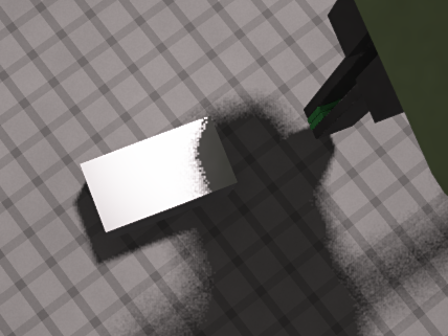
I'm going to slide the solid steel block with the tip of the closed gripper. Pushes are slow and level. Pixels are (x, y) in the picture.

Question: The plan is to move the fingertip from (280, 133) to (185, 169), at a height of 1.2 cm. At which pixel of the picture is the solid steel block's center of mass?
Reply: (158, 180)

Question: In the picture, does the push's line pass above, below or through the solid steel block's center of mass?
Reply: Through it

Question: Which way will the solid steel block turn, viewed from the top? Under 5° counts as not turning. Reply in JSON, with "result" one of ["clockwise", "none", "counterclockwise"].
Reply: {"result": "none"}
